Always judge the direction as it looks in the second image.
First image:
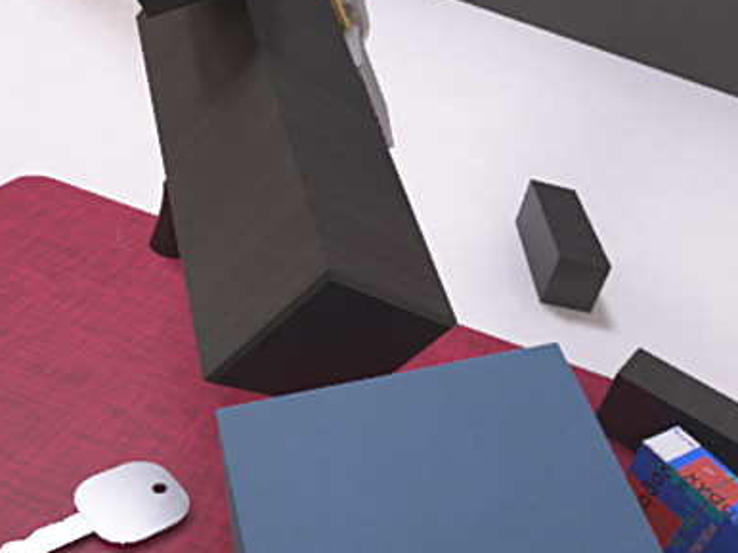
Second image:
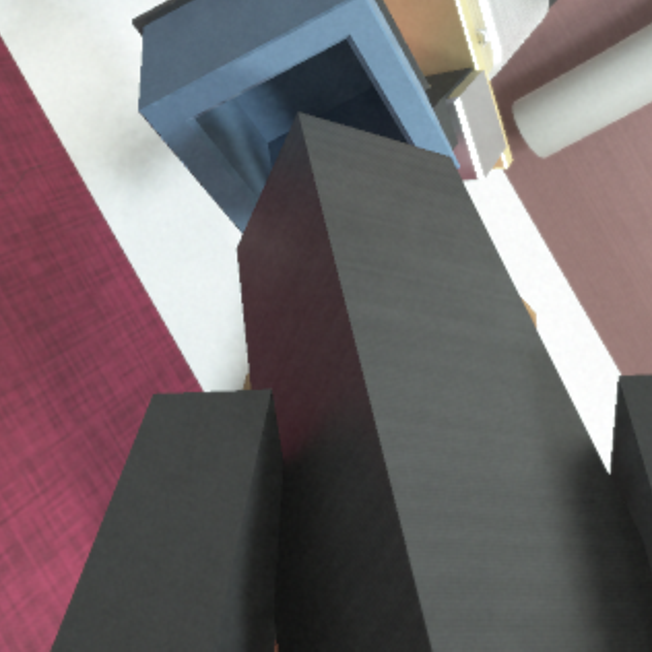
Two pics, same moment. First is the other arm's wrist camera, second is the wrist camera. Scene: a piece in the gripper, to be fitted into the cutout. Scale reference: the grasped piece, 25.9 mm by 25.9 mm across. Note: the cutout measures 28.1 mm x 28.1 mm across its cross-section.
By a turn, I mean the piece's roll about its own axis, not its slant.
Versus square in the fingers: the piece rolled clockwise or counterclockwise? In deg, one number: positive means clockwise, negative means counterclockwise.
29
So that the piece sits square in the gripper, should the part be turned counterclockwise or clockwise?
counterclockwise
